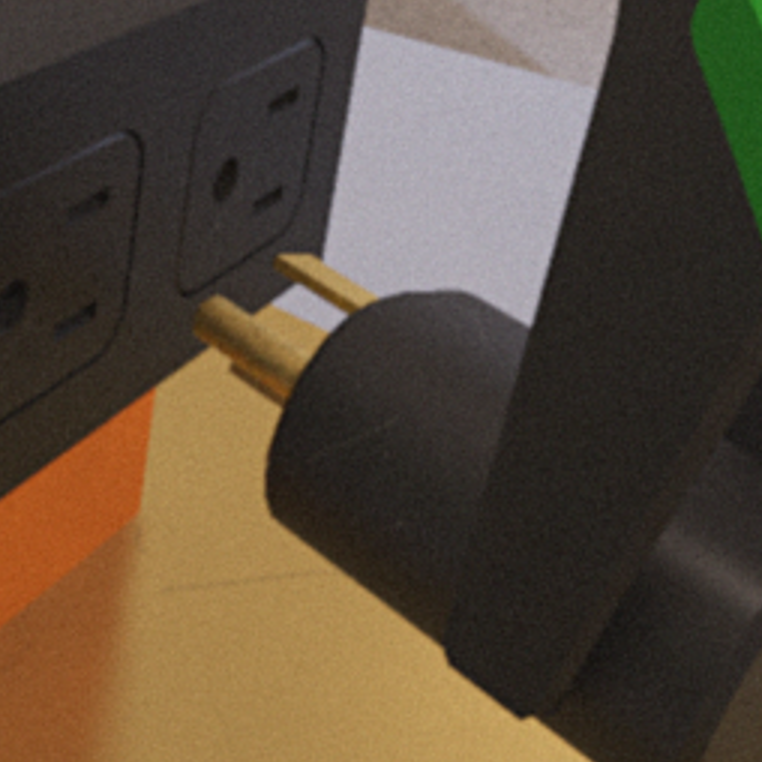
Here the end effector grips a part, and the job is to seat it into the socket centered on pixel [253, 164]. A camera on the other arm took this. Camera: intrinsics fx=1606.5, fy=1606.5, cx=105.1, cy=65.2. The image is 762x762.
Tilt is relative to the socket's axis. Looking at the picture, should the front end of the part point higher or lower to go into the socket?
lower

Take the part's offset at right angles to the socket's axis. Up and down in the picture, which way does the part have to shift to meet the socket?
Up

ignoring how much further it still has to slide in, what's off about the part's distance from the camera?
it's too close

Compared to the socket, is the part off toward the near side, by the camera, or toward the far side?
Toward the near side, 5 mm.

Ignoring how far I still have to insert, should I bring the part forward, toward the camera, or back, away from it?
I should bring it back.

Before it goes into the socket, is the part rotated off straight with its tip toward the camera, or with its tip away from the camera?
It's rotated with its tip away from the camera.

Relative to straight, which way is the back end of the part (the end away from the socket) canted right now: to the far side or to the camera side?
Camera side

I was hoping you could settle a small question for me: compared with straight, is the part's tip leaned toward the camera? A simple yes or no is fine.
No

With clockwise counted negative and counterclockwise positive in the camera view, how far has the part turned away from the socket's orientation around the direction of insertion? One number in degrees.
-17.0°

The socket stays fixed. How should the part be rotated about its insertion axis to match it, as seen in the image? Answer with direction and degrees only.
counterclockwise 17.0 degrees
